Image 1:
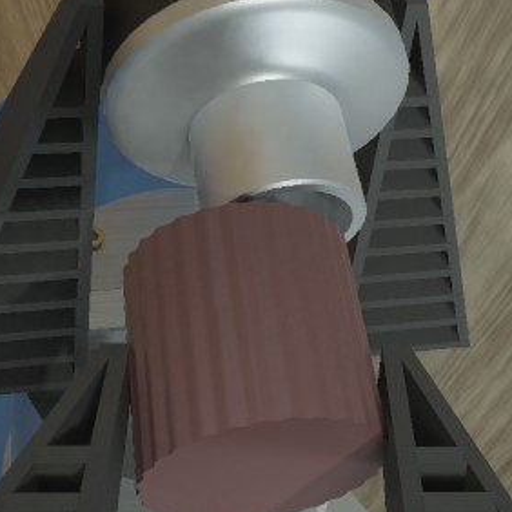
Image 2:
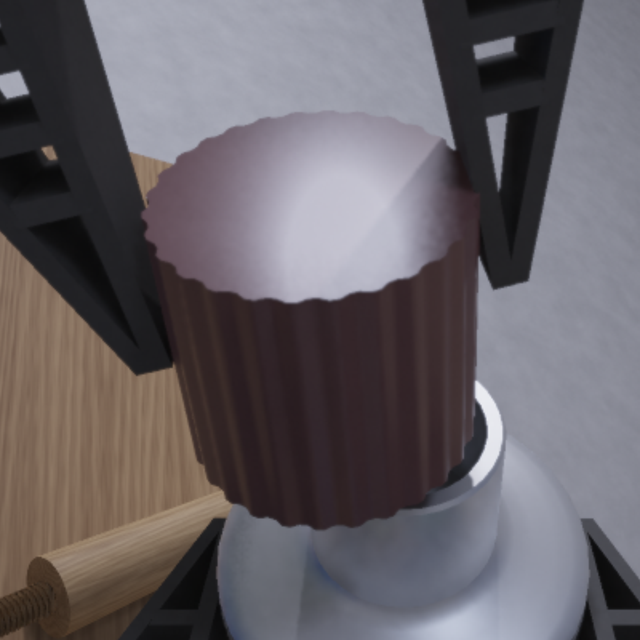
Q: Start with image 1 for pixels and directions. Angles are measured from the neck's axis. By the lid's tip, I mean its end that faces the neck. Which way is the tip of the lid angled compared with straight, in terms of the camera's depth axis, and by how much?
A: Away from the camera, 2°
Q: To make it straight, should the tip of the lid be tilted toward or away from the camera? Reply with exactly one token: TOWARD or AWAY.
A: TOWARD
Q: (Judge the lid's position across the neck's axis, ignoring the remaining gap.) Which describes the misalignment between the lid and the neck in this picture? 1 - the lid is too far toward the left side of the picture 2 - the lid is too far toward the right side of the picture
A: 1
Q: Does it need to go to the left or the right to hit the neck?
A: right
